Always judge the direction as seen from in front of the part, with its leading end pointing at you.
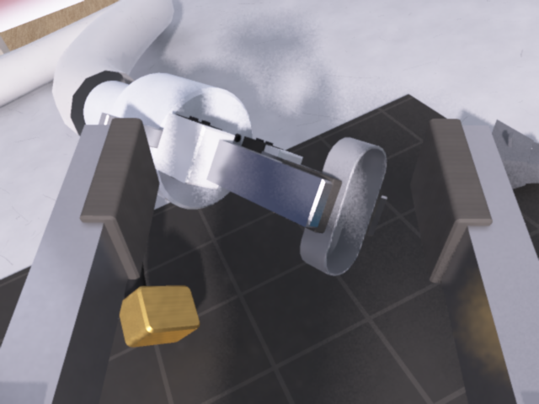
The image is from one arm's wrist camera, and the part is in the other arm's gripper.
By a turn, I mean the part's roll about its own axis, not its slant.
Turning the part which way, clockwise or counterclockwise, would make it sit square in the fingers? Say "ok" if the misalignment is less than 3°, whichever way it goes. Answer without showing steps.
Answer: Clockwise
